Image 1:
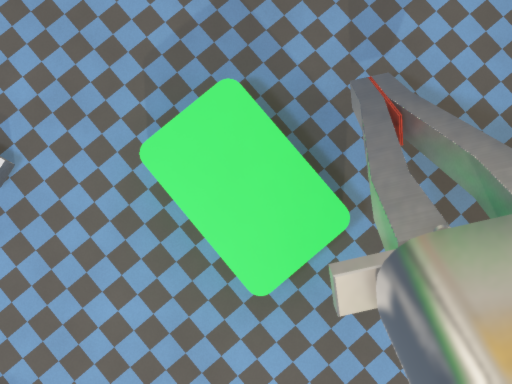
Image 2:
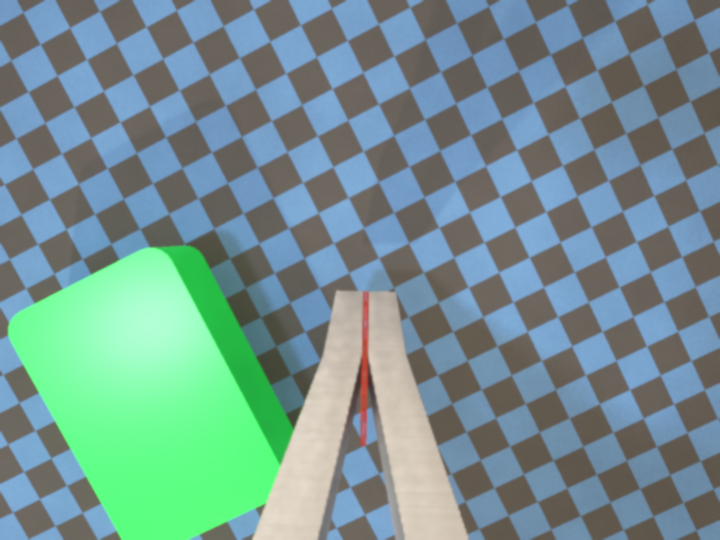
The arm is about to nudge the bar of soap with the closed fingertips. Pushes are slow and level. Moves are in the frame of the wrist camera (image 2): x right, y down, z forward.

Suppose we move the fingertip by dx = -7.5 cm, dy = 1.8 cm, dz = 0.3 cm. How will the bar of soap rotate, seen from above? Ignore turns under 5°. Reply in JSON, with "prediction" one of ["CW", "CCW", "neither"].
{"prediction": "CCW"}

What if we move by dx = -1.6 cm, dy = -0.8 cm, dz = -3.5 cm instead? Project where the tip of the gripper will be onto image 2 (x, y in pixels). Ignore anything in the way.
[299, 284]

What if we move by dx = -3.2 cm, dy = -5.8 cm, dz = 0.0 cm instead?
[263, 122]
